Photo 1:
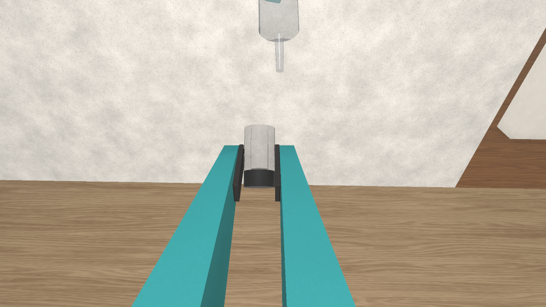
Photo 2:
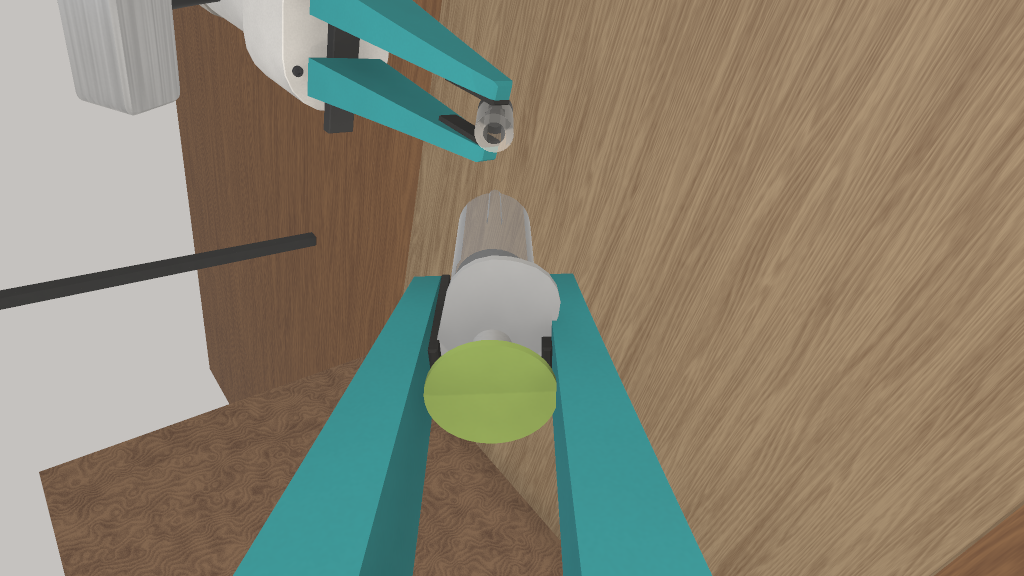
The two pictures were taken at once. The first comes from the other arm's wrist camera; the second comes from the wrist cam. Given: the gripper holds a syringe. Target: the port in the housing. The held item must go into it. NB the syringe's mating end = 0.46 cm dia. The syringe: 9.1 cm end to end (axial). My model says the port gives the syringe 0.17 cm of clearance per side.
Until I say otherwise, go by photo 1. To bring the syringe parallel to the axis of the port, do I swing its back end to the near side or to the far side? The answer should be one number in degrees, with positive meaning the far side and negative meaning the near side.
0
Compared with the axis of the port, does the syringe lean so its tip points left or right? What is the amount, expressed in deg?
right, 1°
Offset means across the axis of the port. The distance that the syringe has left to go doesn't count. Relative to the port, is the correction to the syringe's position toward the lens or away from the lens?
Toward the lens
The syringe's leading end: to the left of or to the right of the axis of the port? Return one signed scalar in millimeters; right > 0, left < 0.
+10
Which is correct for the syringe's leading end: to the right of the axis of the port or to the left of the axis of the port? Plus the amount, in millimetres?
right, 10 mm
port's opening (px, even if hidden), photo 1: (259, 128)
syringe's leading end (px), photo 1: (279, 70)
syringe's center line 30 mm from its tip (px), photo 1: (278, 16)
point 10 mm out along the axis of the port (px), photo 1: (259, 107)
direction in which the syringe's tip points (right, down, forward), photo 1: [0.02, 0.98, -0.19]
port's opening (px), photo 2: (494, 133)
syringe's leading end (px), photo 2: (494, 195)
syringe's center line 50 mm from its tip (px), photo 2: (493, 278)
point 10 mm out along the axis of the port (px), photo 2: (493, 143)
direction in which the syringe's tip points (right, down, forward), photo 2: [-0.02, -0.55, 0.84]
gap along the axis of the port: 30 mm
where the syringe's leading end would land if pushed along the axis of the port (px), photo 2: (496, 160)
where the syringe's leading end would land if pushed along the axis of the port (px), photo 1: (280, 130)
